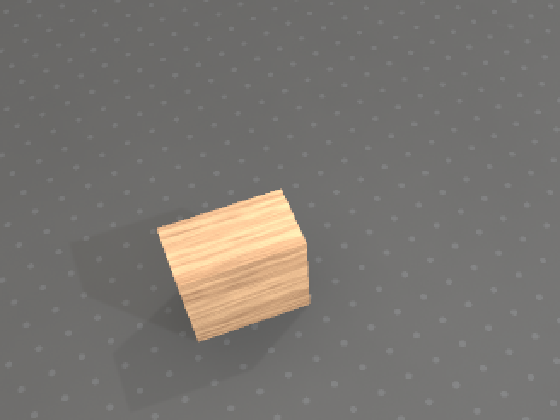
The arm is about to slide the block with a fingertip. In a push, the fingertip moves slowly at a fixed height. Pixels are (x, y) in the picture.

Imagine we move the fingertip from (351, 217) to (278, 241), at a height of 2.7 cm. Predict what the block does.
It slides along with almost no turn.
